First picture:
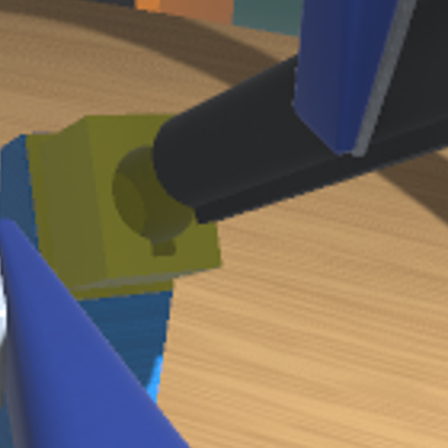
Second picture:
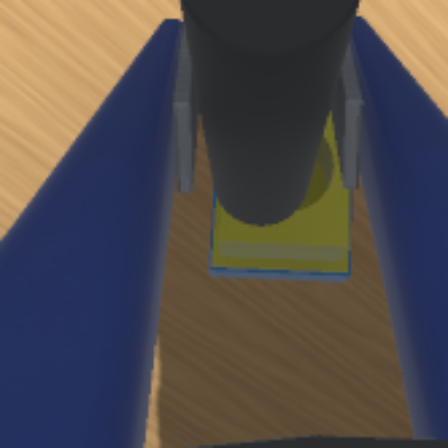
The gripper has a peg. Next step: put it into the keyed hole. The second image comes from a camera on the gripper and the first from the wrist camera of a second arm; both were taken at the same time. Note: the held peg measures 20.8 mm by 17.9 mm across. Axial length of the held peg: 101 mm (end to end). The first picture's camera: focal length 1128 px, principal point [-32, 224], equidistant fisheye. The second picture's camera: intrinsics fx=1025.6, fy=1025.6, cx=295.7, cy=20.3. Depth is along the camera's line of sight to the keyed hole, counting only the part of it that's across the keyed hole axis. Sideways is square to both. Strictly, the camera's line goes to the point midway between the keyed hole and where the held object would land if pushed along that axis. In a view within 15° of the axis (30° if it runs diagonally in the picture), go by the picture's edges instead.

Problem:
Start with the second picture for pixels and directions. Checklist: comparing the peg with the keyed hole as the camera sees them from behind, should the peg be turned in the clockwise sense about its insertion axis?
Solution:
Yes

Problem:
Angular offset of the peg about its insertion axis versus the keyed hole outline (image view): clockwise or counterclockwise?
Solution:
counterclockwise

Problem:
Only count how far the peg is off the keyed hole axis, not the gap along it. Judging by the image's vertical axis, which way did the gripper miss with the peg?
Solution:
Down

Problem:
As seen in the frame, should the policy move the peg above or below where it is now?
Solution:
Above

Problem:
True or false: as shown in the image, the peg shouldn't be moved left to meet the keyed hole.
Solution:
True

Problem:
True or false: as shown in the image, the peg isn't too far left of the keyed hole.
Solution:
False

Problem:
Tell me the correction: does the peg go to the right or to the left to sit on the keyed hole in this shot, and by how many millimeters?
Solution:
To the right, 5 millimeters
